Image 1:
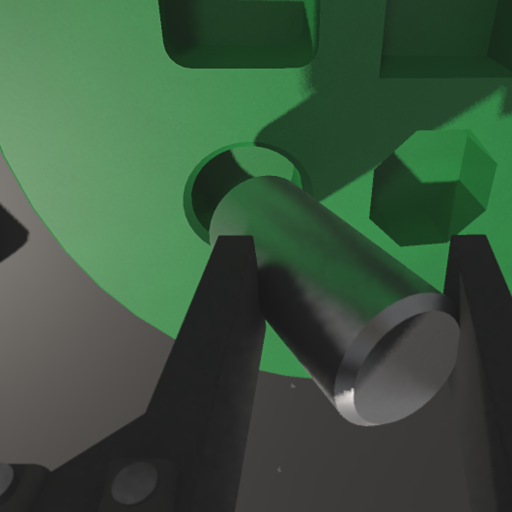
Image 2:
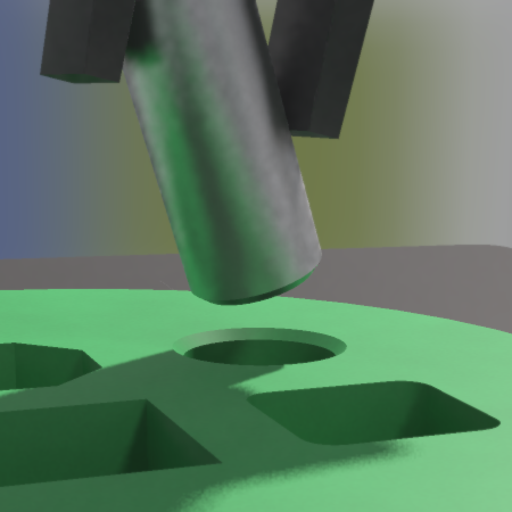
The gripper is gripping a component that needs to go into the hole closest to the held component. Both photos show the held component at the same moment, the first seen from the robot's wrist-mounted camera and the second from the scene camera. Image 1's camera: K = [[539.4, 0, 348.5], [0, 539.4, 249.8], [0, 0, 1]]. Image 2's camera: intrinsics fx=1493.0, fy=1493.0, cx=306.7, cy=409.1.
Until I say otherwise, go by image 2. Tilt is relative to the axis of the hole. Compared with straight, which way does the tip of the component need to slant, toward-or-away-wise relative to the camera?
Toward the camera
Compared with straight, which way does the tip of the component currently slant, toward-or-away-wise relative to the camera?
Away from the camera
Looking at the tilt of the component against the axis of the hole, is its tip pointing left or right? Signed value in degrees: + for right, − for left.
+15
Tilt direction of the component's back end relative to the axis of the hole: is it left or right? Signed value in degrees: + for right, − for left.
-15
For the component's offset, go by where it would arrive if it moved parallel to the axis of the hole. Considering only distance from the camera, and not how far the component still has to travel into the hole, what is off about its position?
It is too close to the camera
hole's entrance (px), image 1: (250, 202)
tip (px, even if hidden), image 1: (258, 223)
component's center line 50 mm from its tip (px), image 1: (381, 341)
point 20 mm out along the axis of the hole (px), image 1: (258, 245)
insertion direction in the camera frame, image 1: [-0.24, -0.56, 0.79]
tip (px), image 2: (258, 280)
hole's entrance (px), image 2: (259, 345)
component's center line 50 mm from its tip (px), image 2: (182, 13)
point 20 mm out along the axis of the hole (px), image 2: (260, 239)
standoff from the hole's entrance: 13 mm
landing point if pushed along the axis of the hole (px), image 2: (258, 347)
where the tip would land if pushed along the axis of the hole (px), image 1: (253, 197)
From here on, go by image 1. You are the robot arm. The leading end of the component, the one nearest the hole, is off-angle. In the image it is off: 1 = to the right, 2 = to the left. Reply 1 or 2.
2
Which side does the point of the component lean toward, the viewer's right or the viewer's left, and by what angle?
The viewer's left, 19°
